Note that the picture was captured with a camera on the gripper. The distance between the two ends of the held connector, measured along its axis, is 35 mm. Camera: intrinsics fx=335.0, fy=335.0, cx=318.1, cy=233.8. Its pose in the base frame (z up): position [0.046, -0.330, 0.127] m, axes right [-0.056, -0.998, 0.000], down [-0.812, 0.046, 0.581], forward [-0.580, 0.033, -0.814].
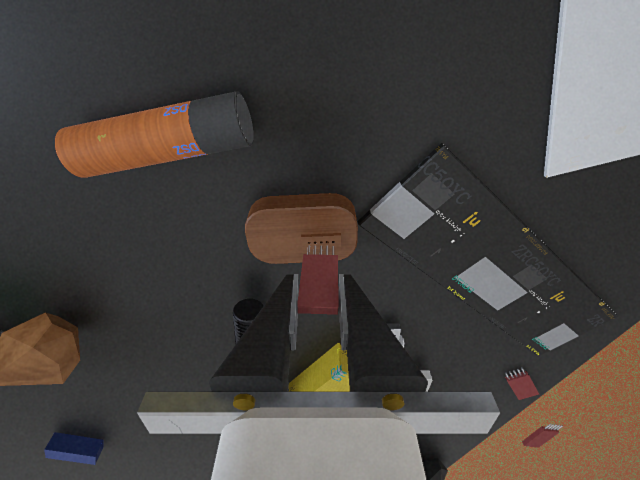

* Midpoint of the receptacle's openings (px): [321, 242]
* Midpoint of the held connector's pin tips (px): [321, 246]
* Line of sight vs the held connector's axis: 38°
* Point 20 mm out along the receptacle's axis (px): [321, 274]
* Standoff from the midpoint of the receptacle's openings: 2.6 mm
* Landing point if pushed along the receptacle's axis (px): [321, 242]
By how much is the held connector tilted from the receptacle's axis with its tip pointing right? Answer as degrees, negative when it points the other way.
2
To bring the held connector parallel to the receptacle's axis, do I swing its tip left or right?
Left
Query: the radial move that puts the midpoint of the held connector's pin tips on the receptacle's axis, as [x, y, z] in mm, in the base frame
[0.0, 0.0, 0.0]
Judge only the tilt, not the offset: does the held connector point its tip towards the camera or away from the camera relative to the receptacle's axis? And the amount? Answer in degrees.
0°
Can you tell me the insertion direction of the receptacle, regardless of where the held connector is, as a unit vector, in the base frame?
[0.00, 0.00, -1.00]
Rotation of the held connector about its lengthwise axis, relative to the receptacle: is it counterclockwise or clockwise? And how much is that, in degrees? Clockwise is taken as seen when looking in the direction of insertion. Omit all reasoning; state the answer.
3° clockwise
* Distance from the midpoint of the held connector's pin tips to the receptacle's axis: 0.0 mm
